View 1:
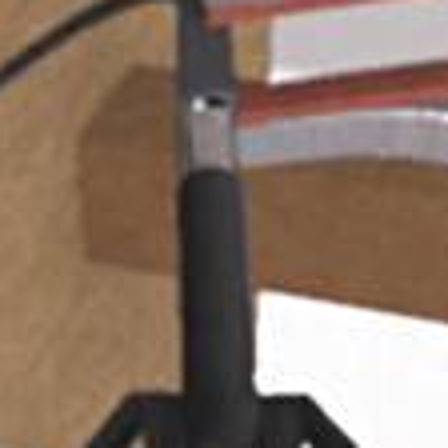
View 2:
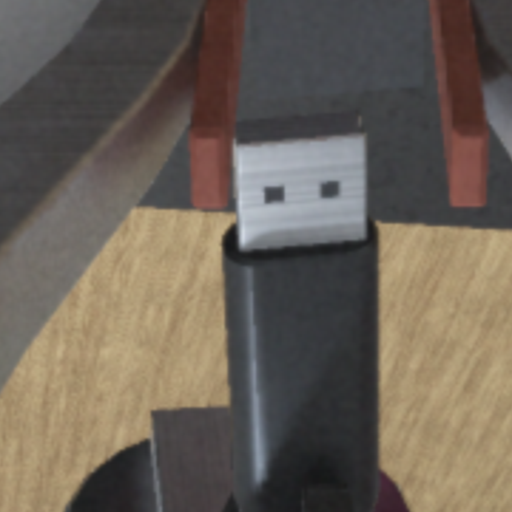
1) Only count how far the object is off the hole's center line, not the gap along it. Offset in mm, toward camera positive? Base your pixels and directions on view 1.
3.6 mm
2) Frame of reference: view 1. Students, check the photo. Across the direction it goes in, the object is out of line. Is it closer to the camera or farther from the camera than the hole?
Closer
